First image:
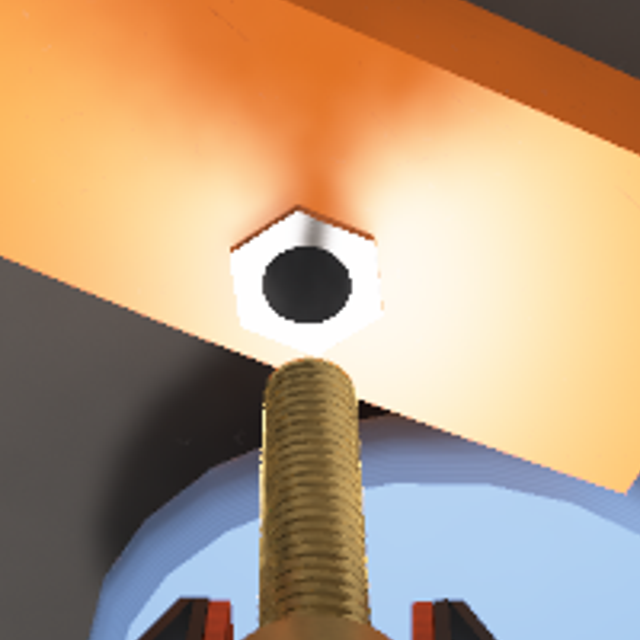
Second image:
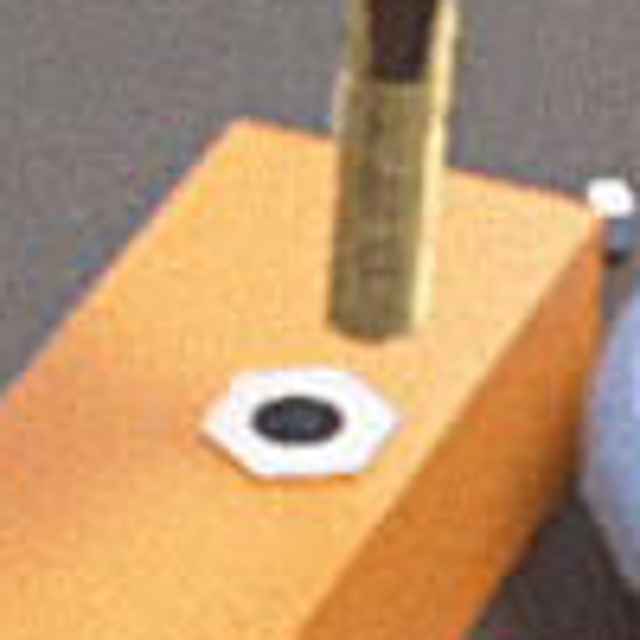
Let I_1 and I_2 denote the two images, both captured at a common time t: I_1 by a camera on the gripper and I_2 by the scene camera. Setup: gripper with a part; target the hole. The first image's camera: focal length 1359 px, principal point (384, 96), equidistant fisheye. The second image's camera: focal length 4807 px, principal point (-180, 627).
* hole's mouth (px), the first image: (306, 285)
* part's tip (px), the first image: (309, 392)
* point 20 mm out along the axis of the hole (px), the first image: (300, 366)
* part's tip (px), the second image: (370, 322)
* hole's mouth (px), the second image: (298, 420)
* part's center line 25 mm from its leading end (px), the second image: (387, 135)
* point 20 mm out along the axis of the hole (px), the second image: (300, 279)
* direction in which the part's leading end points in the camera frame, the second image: [-0.01, 0.80, 0.59]
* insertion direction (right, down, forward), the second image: [0.05, 0.78, 0.62]
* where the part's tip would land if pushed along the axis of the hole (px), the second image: (368, 417)
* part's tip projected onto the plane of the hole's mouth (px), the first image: (312, 337)
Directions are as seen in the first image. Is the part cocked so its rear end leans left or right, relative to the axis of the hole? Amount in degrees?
right, 3°
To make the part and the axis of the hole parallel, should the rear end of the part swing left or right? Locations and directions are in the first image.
left
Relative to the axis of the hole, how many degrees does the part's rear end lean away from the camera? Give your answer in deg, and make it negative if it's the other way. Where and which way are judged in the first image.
3
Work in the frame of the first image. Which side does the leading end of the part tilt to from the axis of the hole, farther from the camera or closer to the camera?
closer
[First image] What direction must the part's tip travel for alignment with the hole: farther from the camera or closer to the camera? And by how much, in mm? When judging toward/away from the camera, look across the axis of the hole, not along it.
closer, 8.1 mm
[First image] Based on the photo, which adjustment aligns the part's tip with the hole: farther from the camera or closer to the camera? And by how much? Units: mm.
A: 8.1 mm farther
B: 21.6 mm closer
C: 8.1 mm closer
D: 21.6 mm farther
C
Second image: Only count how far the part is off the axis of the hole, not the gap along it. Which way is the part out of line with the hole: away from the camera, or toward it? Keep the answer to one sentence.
It is out of line away from the camera.
